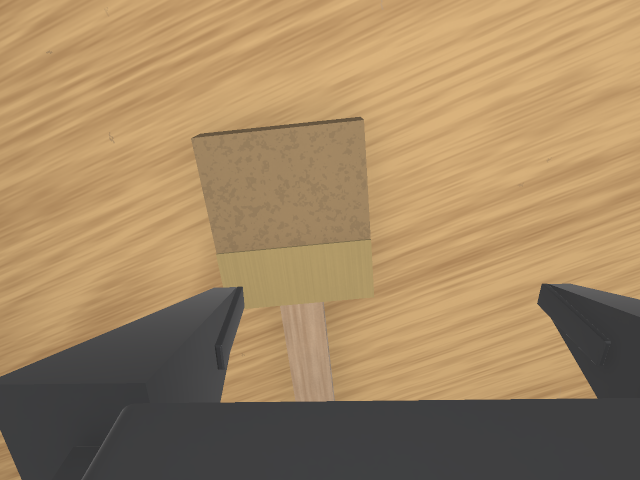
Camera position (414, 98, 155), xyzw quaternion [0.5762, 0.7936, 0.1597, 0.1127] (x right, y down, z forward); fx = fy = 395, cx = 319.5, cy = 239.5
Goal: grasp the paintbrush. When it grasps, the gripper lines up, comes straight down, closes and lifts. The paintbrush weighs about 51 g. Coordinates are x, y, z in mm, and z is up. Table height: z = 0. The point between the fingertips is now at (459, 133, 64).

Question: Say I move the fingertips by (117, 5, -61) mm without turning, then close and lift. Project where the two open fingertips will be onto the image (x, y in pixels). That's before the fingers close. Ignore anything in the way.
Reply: (219, 425) and (370, 423)

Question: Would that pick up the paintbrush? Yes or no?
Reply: Yes
